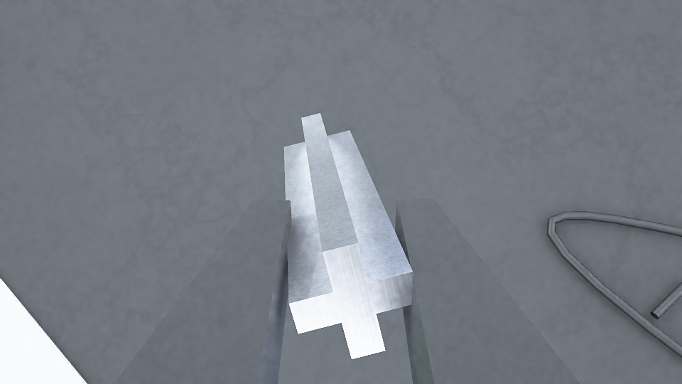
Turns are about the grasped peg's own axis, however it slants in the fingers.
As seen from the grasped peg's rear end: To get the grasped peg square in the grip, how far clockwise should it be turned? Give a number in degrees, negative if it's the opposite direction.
13
